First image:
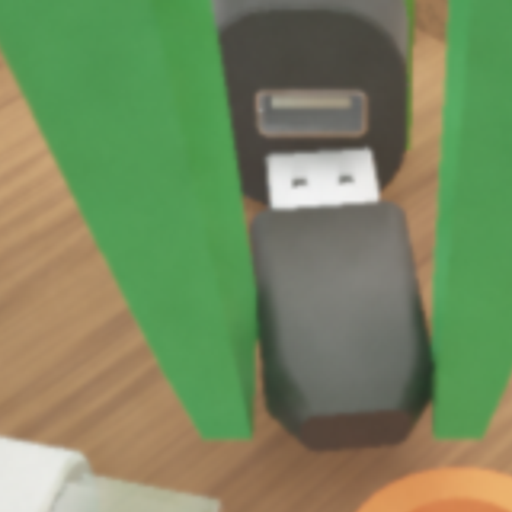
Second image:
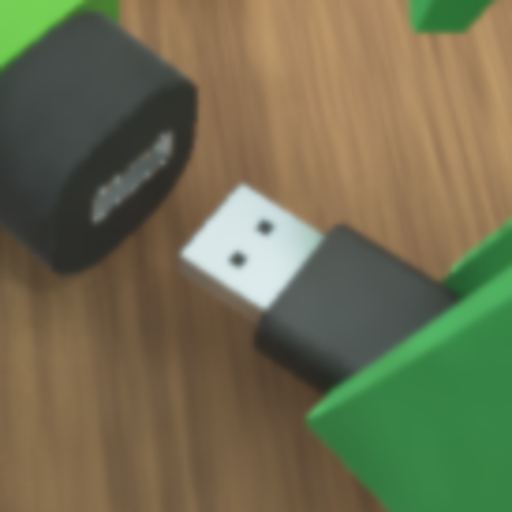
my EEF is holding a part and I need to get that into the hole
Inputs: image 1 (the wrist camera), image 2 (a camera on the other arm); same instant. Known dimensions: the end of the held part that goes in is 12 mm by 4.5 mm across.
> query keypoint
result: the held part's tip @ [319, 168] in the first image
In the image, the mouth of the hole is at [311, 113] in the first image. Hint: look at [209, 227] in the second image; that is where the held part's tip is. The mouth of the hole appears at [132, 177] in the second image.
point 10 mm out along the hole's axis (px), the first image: [308, 163]
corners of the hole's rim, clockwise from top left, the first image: [258, 94], [362, 94], [363, 132], [261, 132]
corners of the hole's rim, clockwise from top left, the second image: [94, 198], [169, 134], [167, 157], [95, 221]
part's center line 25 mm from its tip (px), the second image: [394, 347]
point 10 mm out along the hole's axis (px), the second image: [194, 228]
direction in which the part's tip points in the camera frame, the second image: [-0.79, -0.54, 0.31]
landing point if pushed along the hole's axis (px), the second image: [139, 170]
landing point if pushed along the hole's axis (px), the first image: [322, 113]
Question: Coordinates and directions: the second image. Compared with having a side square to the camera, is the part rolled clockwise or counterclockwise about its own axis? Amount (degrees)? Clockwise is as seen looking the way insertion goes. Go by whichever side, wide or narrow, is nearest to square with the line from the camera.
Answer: clockwise, 27°
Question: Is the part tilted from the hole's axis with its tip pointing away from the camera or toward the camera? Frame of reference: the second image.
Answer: toward
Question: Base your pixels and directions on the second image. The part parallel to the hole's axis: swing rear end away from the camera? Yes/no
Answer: no
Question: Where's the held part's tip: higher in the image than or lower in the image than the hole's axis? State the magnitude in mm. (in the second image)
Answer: higher, 1 mm
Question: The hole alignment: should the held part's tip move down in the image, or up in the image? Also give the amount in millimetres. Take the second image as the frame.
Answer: down, 1 mm
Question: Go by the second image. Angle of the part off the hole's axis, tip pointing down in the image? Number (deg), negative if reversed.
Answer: +6
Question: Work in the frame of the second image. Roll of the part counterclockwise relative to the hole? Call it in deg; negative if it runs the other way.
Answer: 0
